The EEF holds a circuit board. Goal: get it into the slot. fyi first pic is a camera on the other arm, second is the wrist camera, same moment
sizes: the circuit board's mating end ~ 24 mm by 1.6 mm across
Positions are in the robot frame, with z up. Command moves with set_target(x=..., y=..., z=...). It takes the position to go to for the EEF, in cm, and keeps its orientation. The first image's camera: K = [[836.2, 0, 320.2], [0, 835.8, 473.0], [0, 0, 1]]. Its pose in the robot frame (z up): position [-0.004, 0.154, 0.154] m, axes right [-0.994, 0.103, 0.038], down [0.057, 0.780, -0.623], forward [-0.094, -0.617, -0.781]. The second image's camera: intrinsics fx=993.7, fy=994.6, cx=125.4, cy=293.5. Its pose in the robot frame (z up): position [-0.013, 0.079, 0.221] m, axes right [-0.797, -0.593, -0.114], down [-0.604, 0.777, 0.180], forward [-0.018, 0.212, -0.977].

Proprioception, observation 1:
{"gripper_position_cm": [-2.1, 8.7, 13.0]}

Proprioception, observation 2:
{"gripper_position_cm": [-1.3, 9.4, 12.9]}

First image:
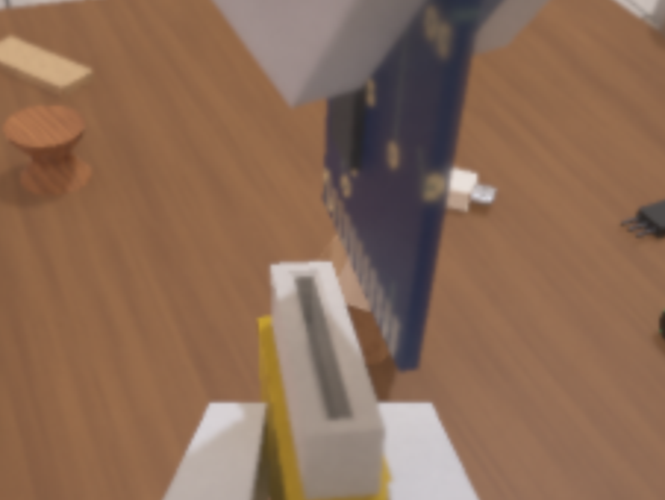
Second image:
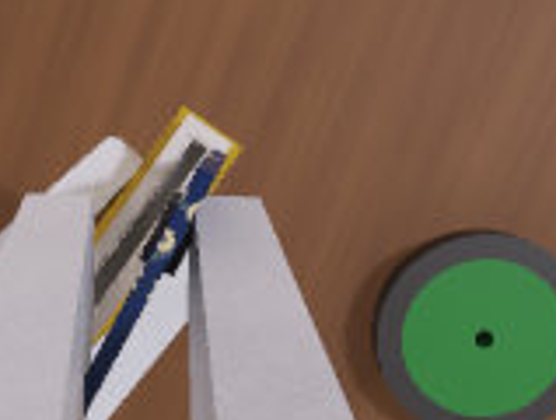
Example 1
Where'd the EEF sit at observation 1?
[-2.1, 8.7, 13.0]

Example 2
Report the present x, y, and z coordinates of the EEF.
[-1.3, 9.4, 12.9]

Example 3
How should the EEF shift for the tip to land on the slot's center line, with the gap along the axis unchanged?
set_target(x=-0.9, y=9.4, z=12.9)
